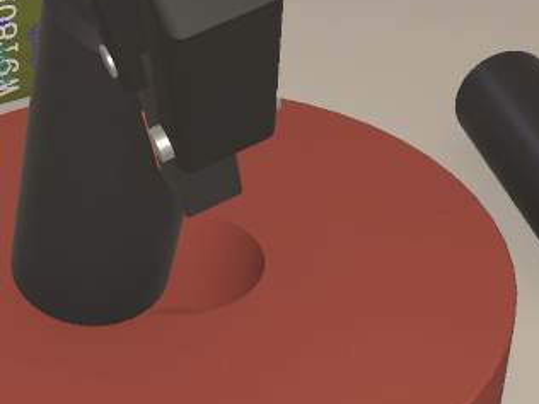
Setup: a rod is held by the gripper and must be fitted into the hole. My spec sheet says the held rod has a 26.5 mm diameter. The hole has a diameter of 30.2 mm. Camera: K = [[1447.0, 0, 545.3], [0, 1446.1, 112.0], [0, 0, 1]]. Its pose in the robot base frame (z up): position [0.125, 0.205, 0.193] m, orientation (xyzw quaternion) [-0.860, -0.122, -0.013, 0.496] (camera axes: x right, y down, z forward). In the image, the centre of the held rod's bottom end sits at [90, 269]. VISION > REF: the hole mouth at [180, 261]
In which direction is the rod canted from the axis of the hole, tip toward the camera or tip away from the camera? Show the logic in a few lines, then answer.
If it were straight, the rod would be seen about 52° from end-on
It's seen about 37° from end-on
Its rear end leans 52 - 37 = 15° toward the camera, so its tip points away from the camera
Answer: away
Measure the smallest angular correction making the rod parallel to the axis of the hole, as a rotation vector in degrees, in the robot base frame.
[-10, -13, 0]
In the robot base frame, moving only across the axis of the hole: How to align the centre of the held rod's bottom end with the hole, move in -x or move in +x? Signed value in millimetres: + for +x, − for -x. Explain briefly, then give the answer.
Move right ≈ 15.2 mm, along [0.91, 0.42, 0.00]
Move away from the camera ≈ 6.1 mm, along [-0.42, 0.91, 0.00]
x: 15.2 × 0.91 + 6.1 × -0.42 = 11.3 mm
Answer: 11.3
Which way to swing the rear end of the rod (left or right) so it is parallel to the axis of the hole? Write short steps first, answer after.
Tip at [90, 269]
30 mm back along its center line: [111, 156]
If it were straight, that would be at [87, 123]
The difference has a component of 24.7 px right
At about 6.49 px/mm, that's 24.7 / 6.49 = 3.8 mm
Its rear end leans asin(3.8 / 30) = 7° that way, so its tip points left
Answer: left
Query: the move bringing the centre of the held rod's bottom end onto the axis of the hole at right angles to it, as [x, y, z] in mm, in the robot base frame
[11.2, 12.0, 0.0]
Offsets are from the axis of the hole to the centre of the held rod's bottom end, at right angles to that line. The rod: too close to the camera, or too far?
Too close
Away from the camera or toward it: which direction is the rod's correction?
Away from the camera.
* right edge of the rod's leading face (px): [157, 272]
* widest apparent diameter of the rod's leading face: 135 px
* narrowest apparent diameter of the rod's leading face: 103 px
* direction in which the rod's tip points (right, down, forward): [-0.32, 0.68, 0.66]
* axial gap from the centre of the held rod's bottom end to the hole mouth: 3.4 mm
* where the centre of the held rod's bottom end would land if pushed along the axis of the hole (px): [91, 285]
